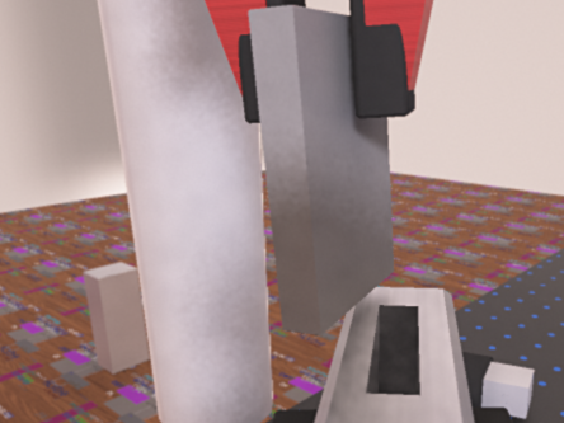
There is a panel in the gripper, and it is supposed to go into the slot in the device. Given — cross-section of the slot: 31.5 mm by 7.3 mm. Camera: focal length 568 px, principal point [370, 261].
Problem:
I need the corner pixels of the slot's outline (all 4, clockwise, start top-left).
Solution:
[379, 305], [418, 306], [420, 395], [365, 393]
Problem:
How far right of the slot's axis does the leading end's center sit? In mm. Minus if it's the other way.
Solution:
-8.6
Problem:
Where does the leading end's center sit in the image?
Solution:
[345, 298]
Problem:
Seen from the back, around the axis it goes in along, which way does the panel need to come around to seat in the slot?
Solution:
Counterclockwise
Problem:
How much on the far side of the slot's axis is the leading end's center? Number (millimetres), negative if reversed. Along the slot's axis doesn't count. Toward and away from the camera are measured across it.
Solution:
11.3
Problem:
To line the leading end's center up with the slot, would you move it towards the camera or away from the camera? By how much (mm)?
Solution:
Towards, 11.3 mm
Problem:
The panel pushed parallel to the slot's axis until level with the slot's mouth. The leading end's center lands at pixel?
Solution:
[345, 314]
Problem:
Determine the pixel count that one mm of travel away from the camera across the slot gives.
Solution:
2.8
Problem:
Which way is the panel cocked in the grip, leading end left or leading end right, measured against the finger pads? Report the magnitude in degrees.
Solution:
0°
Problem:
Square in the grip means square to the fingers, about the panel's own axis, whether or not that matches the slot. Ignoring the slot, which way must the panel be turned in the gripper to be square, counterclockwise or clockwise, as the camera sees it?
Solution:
It must be turned counterclockwise in the gripper.
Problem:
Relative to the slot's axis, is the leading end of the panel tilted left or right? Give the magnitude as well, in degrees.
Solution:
Right, 3°
